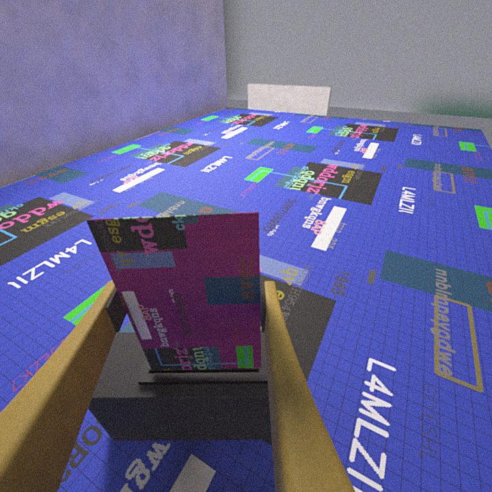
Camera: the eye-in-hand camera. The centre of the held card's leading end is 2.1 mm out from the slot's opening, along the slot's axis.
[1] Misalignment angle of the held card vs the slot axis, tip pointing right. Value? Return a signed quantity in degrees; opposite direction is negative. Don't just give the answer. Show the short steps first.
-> Tip at [206, 368]
50 mm back along its center line: [190, 297]
If it were straight, that would be at [193, 298]
The difference has a component of 3.1 px left
At about 2.65 px/mm, that's 3.1 / 2.65 = 1.2 mm
Its upper end leans asin(1.2 / 50) = 1° that way, so its tip points right
Final answer: 1
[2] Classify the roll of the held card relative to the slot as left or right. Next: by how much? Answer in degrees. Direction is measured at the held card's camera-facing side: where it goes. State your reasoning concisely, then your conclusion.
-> Across its tip, its midline runs from [154, 369] to [258, 367]
Matched to the slot, that would run from [154, 369] to [258, 367]
So it's rolled about 0°
Final answer: 0 deg
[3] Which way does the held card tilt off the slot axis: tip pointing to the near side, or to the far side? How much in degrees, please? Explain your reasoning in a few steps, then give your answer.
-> Tip at [206, 368]
50 mm back along its center line: [190, 297]
If it were straight, that would be at [193, 298]
The difference has a component of 2.4 px to the far side
At about 1.9 px/mm, that's 2.4 / 1.9 = 1.3 mm
Its upper end leans asin(1.3 / 50) = 1° that way, so its tip points to the near side
Final answer: Near side, 1 deg
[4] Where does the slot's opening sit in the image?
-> [203, 370]
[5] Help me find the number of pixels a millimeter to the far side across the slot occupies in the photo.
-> 1.9
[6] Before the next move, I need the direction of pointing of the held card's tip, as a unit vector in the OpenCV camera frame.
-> [0.05, 0.81, 0.58]
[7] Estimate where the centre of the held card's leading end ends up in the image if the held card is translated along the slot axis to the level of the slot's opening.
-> [206, 370]
